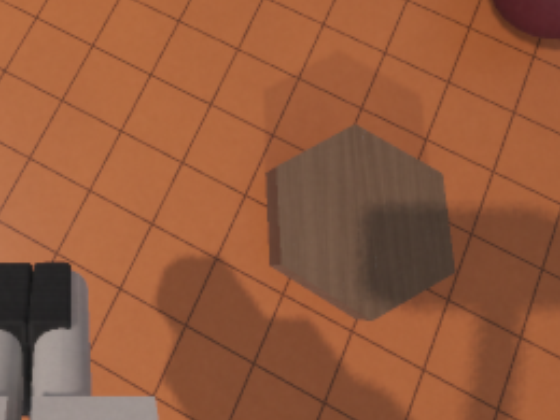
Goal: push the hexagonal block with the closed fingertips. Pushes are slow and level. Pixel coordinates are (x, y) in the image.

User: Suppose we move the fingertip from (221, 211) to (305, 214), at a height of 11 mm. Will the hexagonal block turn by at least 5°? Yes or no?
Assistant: No
